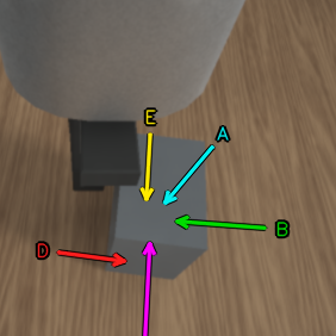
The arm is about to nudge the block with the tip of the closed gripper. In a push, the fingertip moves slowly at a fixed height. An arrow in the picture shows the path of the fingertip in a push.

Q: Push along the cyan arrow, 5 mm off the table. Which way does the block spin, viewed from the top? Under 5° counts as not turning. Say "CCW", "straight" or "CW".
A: straight
